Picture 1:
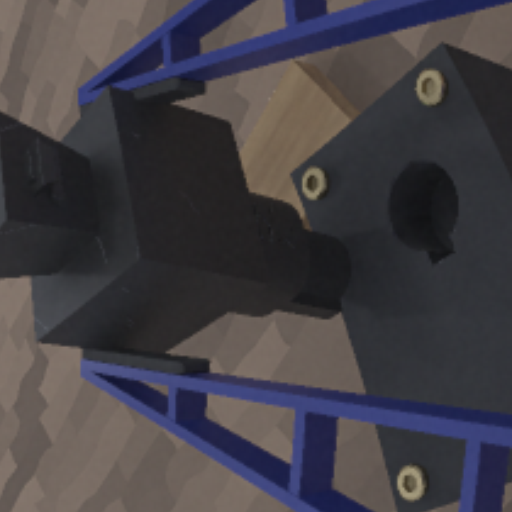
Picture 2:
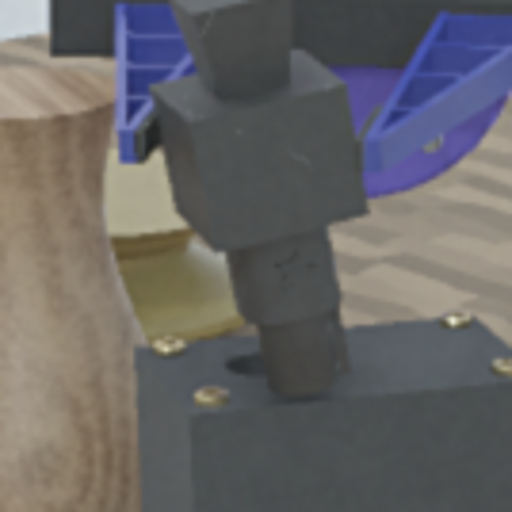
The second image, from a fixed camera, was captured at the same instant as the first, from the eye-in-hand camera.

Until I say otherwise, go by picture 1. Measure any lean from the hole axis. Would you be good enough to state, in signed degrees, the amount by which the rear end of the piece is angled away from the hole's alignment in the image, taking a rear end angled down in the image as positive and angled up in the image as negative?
-8°

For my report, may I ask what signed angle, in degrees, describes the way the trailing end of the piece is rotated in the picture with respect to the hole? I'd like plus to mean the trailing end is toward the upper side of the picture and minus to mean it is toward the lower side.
+8°

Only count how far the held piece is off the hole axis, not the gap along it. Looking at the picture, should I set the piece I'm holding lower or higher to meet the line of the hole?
higher

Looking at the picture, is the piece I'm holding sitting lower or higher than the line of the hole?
lower

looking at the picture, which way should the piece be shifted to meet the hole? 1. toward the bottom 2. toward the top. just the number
2

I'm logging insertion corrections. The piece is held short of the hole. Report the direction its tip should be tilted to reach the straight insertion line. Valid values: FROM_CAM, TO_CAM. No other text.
FROM_CAM

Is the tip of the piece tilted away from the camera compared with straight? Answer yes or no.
no

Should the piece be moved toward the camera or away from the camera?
toward the camera

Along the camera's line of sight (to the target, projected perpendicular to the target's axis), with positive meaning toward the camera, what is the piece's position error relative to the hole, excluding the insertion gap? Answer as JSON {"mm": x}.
{"mm": -19}
